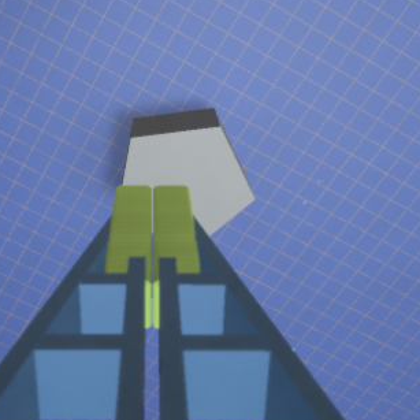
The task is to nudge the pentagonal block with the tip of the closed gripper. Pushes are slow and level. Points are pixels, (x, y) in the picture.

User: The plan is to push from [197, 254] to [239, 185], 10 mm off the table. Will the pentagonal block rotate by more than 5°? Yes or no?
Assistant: Yes
